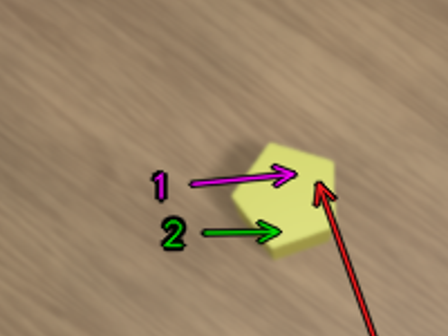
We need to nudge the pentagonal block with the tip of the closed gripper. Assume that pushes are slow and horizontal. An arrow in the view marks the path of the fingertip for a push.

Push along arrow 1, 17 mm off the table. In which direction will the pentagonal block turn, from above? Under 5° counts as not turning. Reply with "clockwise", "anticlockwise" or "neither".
clockwise
